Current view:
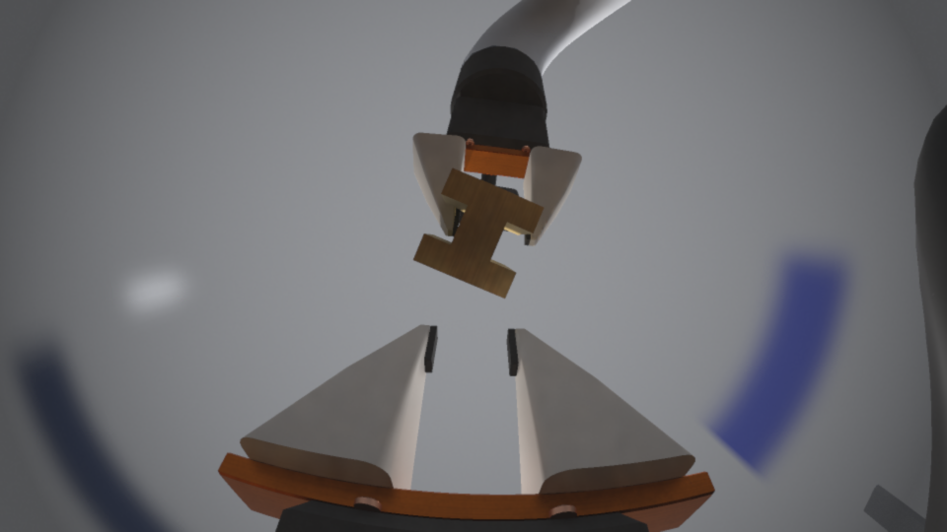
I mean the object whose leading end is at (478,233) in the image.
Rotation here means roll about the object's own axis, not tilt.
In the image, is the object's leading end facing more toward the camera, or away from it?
toward
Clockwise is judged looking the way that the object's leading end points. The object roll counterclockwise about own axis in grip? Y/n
yes
